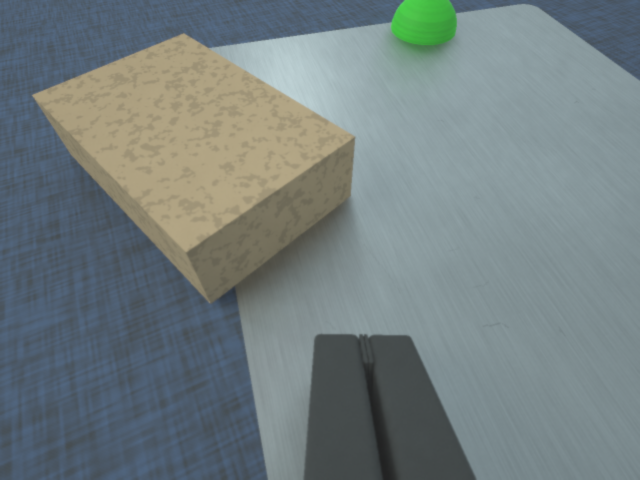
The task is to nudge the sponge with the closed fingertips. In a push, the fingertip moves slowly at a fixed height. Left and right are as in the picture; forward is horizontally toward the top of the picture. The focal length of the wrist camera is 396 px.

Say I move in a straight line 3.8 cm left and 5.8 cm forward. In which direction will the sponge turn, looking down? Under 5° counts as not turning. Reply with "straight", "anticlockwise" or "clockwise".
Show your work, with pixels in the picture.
The push goes from [362, 374] to [246, 214].
In the picture, it goes mostly up.
The center of mass is at [195, 146]. Projected to the push's height, it's at [198, 155].
The push's line passes through the center of mass.
Pushing up, through the center of mass, slides it with almost no turn.
Answer: straight
